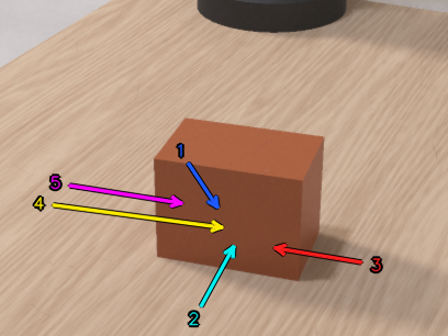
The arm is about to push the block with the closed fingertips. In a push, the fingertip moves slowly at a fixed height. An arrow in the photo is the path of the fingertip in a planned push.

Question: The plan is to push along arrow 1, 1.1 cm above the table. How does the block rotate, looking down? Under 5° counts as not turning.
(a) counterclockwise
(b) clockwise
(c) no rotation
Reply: a
